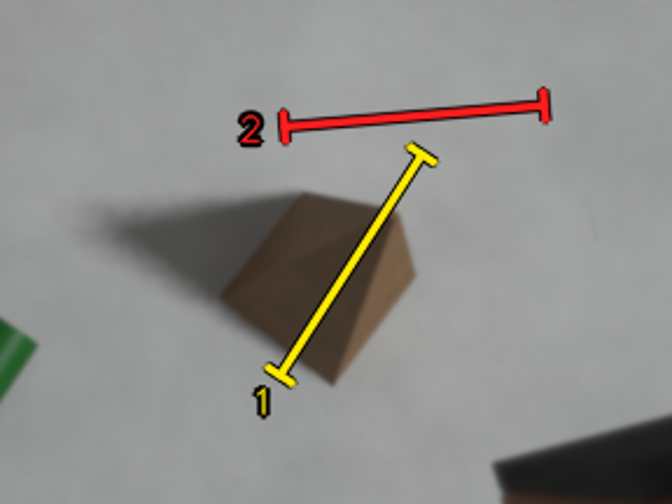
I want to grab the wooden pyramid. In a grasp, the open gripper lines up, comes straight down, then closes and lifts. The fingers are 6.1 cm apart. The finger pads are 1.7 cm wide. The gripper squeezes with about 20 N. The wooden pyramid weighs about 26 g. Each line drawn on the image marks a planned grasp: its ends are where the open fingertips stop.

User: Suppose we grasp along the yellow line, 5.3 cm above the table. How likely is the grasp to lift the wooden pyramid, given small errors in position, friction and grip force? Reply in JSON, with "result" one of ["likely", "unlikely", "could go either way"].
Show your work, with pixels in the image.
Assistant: Open fingertips: (280, 375) and (421, 154)
Way in: clear.
The fingers overlap it by 2.6 cm from their tips.
Width at the pads: 1.3 cm
Once gripped, the pads press on it about 15° from head-on.
Weight: about 26 g
Center of mass: (332, 272), 0.0 cm horizontally from the middle of where it's gripped
The pads can hold that.
Answer: {"result": "likely"}
